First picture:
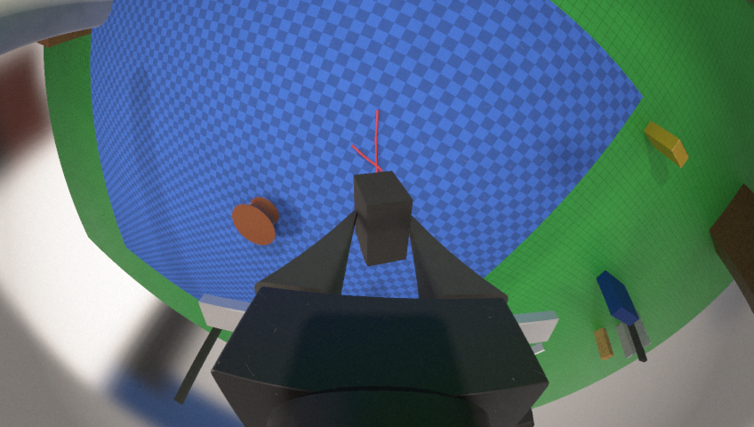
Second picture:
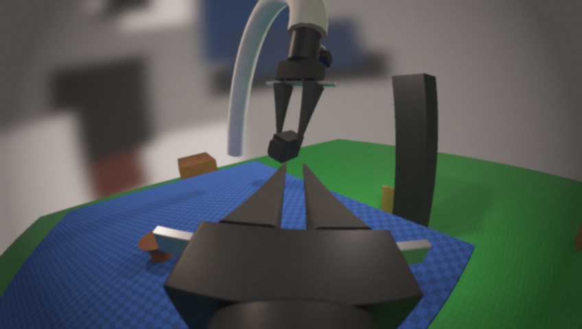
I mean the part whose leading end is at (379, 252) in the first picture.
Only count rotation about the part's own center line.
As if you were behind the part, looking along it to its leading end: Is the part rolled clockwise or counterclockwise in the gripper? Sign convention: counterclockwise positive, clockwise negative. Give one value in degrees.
17
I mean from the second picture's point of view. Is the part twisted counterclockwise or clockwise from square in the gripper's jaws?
clockwise
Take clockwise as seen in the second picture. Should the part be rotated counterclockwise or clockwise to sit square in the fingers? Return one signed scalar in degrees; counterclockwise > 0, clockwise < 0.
17
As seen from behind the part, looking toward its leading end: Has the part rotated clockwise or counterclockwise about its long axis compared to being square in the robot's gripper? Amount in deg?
17° counterclockwise
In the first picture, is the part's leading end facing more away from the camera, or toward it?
away
